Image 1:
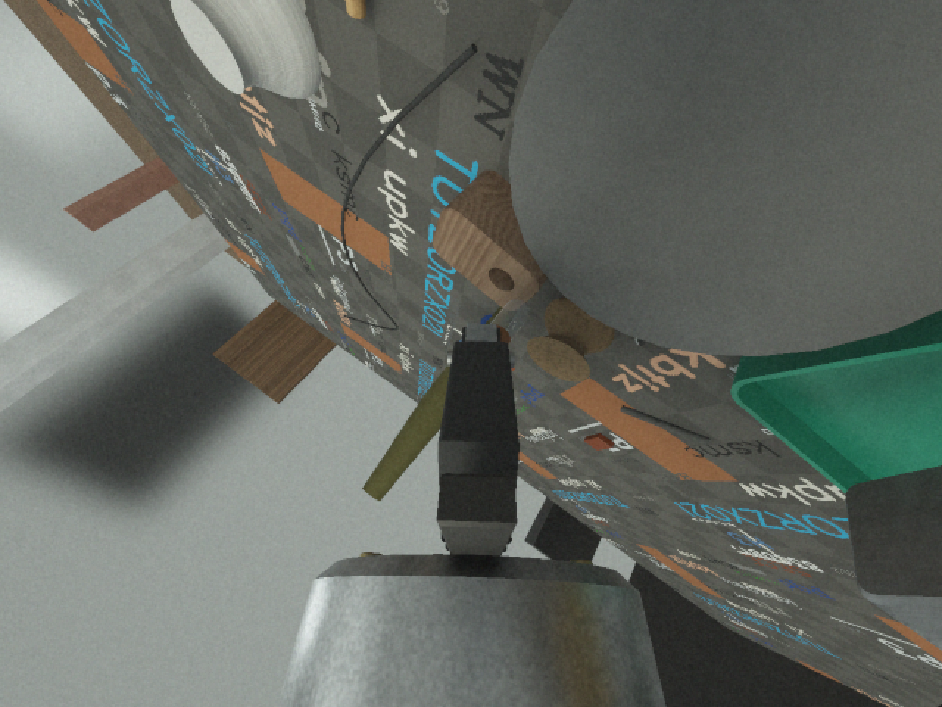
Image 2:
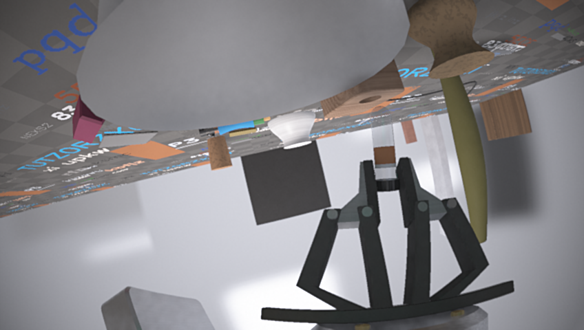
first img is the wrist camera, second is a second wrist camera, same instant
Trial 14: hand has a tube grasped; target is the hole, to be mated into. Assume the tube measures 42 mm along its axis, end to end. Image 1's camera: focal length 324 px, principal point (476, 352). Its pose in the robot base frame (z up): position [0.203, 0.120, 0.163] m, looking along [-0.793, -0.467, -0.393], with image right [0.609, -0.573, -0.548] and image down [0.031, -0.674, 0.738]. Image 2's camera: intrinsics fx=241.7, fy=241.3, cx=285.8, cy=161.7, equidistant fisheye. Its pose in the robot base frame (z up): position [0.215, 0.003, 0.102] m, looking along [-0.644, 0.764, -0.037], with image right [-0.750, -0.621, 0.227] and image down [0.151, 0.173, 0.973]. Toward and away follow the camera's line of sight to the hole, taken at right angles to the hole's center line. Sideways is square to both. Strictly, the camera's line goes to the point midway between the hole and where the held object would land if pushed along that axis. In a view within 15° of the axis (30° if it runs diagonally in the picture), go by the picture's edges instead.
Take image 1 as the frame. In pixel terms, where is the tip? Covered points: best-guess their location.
(522, 305)
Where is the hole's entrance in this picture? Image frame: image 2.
(370, 99)
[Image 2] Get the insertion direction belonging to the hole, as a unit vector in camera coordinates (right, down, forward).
[-0.23, -0.97, 0.04]
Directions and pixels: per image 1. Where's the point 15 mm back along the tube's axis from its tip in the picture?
(505, 326)
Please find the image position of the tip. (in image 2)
(379, 106)
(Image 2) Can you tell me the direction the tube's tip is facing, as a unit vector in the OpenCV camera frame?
[-0.07, -1.00, 0.02]
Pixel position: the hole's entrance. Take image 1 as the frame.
(501, 279)
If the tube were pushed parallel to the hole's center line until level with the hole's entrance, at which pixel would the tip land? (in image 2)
(375, 92)
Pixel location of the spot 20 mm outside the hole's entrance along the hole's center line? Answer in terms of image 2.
(379, 133)
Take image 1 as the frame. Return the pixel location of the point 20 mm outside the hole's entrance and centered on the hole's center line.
(477, 309)
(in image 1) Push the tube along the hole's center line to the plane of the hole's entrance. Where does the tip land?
(530, 293)
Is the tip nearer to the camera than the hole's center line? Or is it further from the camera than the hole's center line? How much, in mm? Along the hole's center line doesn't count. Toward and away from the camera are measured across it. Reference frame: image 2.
nearer, 15.1 mm
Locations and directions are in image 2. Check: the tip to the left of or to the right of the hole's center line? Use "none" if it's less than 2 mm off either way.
right
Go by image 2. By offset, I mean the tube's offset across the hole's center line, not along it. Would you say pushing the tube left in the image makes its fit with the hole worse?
No
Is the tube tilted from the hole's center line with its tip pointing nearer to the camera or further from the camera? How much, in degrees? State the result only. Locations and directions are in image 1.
further, 9°
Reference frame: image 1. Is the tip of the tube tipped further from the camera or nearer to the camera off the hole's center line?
further
